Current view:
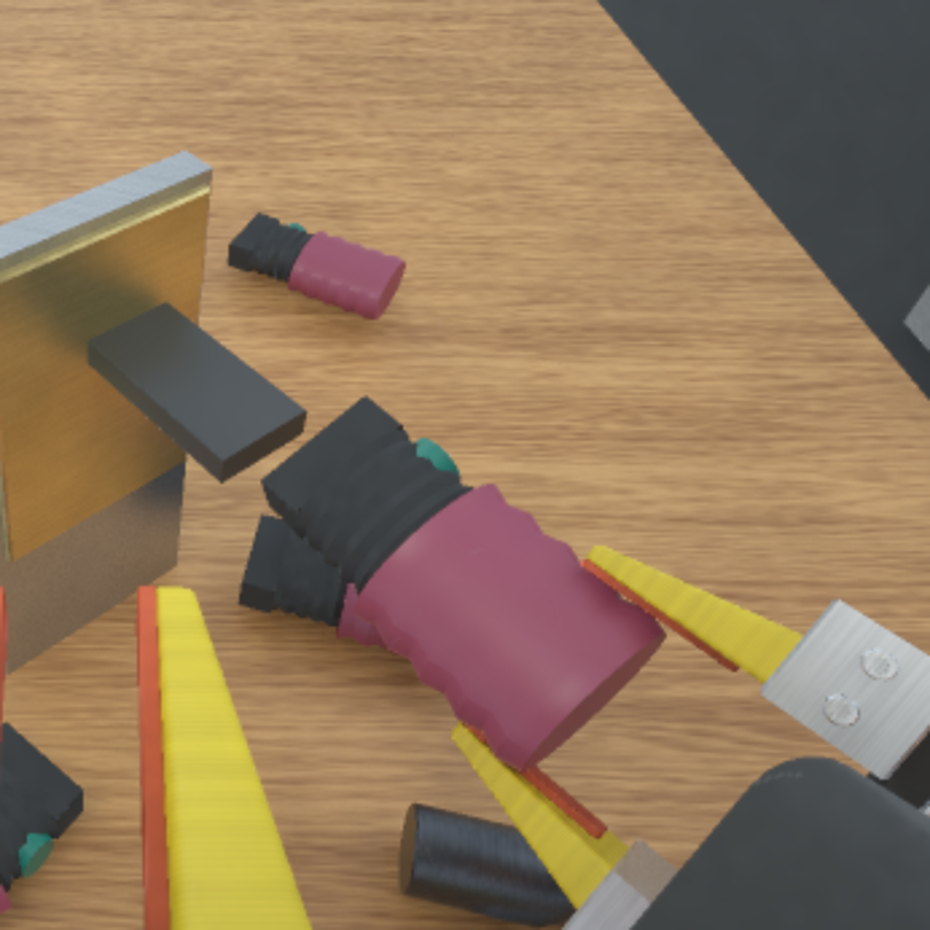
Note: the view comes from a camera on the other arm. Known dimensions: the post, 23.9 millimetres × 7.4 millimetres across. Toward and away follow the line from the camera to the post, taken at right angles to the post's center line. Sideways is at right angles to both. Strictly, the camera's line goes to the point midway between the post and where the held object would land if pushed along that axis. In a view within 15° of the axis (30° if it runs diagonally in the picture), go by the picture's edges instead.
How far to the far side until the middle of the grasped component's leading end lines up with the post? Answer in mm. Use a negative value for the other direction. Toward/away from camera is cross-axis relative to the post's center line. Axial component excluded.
-2.7
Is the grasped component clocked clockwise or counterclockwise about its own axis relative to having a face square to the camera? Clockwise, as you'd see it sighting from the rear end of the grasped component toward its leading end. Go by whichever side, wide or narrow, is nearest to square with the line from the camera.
clockwise
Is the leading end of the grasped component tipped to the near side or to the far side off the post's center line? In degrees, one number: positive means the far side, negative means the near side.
2
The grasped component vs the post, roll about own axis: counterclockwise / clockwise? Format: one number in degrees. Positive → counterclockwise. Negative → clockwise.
20
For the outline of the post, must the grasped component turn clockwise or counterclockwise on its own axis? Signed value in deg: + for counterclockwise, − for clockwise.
-20
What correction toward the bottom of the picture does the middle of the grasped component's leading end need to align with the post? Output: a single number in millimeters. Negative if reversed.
6.1
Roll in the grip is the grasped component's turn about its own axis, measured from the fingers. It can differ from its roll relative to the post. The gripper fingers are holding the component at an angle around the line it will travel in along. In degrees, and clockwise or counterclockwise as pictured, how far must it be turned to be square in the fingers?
26 degrees, counterclockwise
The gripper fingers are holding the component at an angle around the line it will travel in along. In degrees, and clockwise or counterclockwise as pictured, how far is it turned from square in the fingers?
26 degrees, clockwise
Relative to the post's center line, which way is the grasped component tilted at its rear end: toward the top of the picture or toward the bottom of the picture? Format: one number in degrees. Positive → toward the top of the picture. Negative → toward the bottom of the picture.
-3
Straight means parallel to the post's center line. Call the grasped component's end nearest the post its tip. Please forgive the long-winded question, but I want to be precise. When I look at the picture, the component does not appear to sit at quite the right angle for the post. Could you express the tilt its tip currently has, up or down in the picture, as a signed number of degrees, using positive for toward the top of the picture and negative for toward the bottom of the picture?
+3°
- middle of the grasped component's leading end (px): (316, 450)
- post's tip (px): (264, 446)
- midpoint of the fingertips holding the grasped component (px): (524, 640)
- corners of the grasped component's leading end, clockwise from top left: (259, 479), (365, 393), (370, 423), (268, 506)
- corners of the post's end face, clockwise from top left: (223, 460), (307, 409), (303, 433), (220, 484)
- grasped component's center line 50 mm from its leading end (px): (512, 628)
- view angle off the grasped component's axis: 64°
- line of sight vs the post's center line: 64°
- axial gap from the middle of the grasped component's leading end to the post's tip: 8.2 mm
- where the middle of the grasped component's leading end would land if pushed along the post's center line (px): (287, 427)
